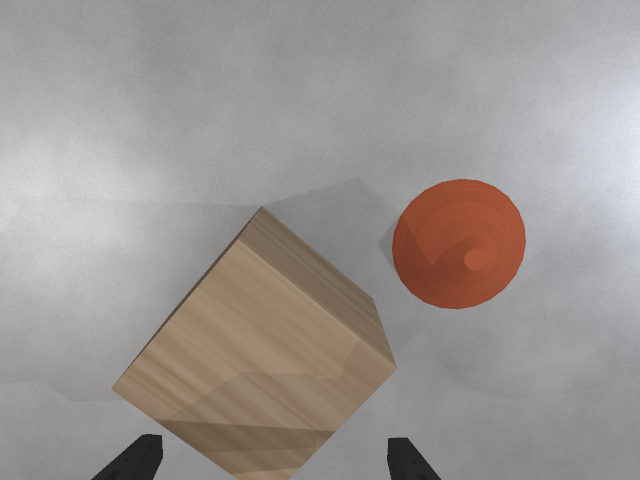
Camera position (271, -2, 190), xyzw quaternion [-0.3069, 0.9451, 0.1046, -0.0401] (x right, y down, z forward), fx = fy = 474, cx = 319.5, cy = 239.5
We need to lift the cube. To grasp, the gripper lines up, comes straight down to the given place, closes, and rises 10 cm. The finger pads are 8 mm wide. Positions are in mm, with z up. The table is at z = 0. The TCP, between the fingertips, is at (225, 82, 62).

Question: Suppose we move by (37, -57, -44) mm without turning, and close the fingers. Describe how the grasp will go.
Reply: It slips out as the fingers close.

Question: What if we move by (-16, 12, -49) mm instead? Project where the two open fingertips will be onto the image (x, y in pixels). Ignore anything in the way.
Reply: (217, 409) and (382, 411)

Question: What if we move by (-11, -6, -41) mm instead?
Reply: (227, 381) and (402, 384)
